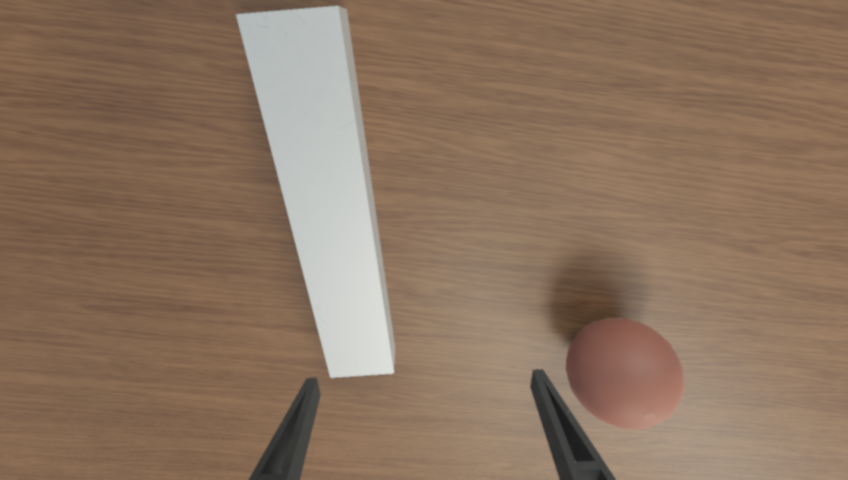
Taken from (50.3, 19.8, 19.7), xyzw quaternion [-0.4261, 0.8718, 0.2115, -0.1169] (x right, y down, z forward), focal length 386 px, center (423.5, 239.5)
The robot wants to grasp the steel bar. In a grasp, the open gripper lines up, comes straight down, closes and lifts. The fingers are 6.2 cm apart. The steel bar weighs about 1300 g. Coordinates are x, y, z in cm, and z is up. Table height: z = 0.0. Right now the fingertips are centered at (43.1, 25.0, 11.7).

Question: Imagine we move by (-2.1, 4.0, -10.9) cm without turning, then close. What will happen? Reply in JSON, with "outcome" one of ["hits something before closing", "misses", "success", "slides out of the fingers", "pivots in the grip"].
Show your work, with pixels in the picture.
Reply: Open fingertips: (335, 286) and (440, 283)
Their height above the table: 0.8 cm
Way in: a finger hits the steel bar at (324, 295).
Answer: {"outcome": "hits something before closing"}

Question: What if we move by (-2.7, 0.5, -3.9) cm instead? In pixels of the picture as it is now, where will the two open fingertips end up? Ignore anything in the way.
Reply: (377, 351) and (527, 346)

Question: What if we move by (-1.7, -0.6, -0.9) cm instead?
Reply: (375, 385) and (566, 378)
